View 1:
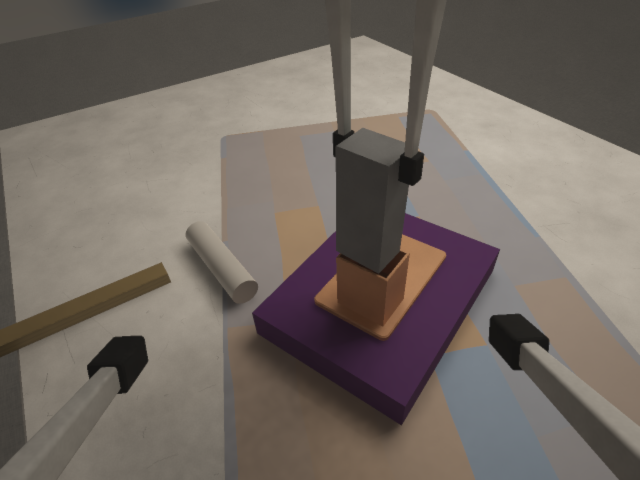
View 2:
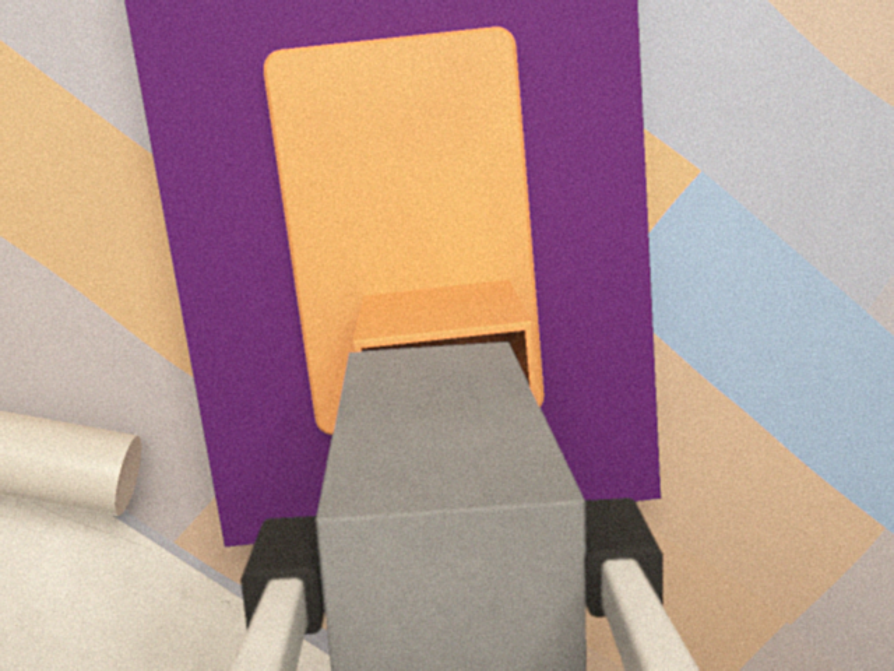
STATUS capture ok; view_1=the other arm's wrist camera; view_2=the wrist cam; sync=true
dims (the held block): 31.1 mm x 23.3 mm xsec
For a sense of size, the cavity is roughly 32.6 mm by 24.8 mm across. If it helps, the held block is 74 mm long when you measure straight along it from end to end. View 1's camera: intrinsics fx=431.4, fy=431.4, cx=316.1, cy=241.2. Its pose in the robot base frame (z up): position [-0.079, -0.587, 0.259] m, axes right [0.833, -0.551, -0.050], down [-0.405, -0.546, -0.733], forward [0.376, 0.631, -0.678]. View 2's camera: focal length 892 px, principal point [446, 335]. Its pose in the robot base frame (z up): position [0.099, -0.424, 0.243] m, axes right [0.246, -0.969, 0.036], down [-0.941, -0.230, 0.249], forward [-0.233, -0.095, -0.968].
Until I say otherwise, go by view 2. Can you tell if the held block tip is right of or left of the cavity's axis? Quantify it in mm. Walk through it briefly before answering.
Leading end at [432, 403], cavity at [449, 398]
Gap along the axis ≈ 1.4 mm
Pushed straight in, it lands at [432, 401]
Its miss has a component of 17.7 px left
Scale that way ≈ 5.0 px/mm
Offset = 17.7 / 5.0 = 3.5 mm
Answer: Left, 3.5 mm
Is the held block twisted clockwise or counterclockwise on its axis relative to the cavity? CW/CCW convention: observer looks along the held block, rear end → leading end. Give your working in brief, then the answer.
Across its leading end, its midline runs from [353, 408] to [510, 398]
Matched to the cavity, that would run from [354, 412] to [509, 394]
So it's rolled about 3° clockwise
Answer: Clockwise
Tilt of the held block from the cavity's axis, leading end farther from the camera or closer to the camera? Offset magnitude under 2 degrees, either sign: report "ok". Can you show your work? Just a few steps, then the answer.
If it were straight, the held block would be seen about 19° from end-on
It's seen about 19° from end-on
Its rear end leans 19 - 19 = 0°
Answer: ok
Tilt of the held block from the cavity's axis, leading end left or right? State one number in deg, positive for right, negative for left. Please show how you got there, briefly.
Leading end at [432, 403]
50 mm back along its center line: [445, 513]
If it were straight, that would be at [439, 515]
The difference has a component of 6.7 px right
At about 6.92 px/mm, that's 6.7 / 6.92 = 1.0 mm
Its rear end leans asin(1.0 / 50) = 1° that way, so its leading end points left
Answer: -1
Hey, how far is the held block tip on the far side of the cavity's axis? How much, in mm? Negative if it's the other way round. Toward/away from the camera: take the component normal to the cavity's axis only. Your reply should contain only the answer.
0.3
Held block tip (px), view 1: [367, 251]
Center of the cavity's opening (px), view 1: [372, 254]
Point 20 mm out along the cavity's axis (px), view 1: [374, 230]
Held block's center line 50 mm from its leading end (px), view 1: [372, 184]
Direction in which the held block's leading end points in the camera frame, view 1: [0.03, 0.73, 0.69]
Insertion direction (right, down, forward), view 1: [0.05, 0.73, 0.68]
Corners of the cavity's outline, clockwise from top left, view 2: [360, 347], [525, 329], [535, 447], [376, 464]
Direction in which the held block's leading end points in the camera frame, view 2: [-0.06, -0.25, 0.97]
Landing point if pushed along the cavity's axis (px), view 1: [367, 252]
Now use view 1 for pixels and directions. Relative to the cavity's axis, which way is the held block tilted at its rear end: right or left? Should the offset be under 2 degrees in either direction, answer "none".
none
